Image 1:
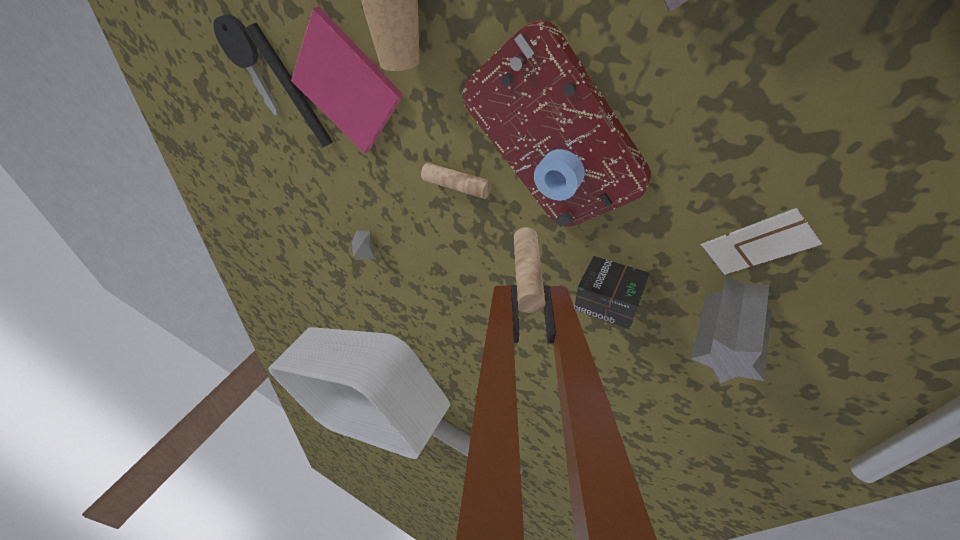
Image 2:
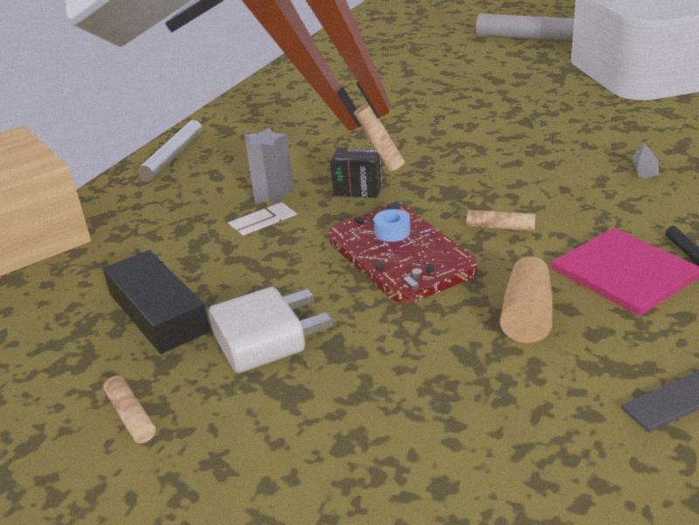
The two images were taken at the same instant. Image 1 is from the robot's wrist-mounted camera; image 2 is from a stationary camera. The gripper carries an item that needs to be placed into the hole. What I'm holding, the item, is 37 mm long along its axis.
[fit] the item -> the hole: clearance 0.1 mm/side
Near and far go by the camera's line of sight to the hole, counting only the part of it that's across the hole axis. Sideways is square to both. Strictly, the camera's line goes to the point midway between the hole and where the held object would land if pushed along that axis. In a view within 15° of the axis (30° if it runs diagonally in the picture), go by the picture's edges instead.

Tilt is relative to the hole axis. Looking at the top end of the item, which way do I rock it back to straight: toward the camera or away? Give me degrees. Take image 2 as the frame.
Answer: Toward the camera, 4.6°
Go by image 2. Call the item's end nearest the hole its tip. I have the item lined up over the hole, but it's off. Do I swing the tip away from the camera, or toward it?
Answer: Away from the camera.
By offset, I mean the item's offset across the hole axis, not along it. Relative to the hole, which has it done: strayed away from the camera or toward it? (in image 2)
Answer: away
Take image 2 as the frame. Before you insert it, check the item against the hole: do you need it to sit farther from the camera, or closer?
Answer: Closer
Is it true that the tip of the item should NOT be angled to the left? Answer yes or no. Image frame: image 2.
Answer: no
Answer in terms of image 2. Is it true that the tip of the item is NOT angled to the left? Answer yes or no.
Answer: yes
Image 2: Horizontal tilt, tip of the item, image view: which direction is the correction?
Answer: Left
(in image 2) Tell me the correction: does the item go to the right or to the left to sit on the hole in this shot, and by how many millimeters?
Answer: To the left, 4 millimeters
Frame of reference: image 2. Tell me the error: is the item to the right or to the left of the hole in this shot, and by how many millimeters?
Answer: To the right, 4 millimeters
